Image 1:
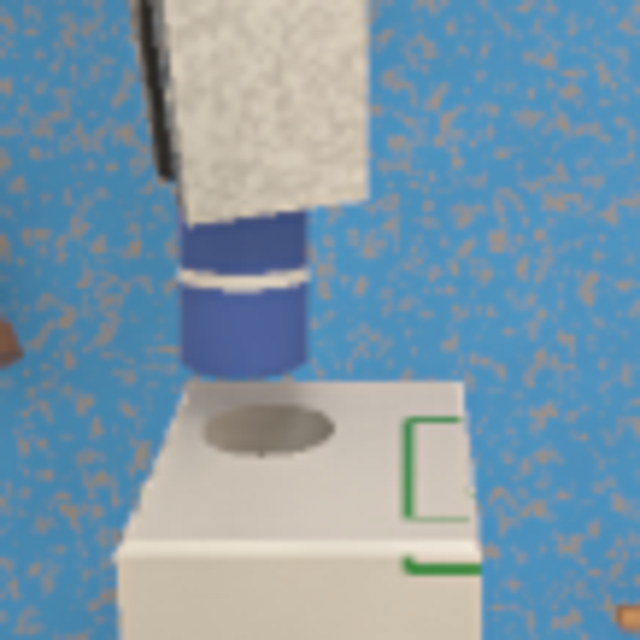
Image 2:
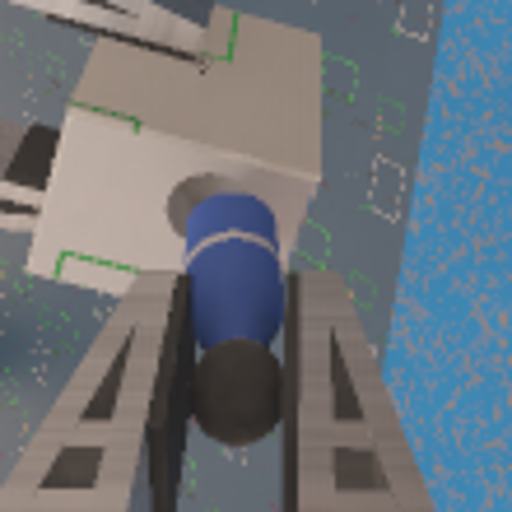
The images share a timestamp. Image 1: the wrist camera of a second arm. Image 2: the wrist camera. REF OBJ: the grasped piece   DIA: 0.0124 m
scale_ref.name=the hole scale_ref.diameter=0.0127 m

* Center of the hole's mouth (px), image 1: [268, 428]
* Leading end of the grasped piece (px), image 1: [244, 363]
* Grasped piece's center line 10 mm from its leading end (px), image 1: [244, 261]
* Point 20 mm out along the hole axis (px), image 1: [262, 226]
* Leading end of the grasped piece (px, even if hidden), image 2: [231, 226]
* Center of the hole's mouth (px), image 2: [210, 210]
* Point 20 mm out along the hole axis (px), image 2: [195, 308]
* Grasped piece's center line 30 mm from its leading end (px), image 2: [238, 404]
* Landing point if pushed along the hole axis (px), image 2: [233, 202]
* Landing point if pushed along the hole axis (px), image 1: [246, 417]
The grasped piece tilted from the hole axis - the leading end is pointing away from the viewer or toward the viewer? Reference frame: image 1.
Toward
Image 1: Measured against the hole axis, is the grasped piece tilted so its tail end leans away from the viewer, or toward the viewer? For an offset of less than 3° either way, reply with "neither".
Away
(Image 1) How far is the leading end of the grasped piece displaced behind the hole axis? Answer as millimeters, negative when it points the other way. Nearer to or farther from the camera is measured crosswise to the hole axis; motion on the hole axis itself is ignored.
+3.0
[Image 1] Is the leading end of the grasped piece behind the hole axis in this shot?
Yes
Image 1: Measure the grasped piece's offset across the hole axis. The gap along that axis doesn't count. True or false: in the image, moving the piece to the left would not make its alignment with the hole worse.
False
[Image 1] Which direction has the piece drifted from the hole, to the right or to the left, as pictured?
It has drifted to the left.
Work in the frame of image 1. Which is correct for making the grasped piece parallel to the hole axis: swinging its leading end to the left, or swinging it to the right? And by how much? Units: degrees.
Right, 2°
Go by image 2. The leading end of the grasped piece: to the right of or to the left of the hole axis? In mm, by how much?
Right, 3.1 mm
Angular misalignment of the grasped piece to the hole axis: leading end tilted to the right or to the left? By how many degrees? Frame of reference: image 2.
Left, 6°
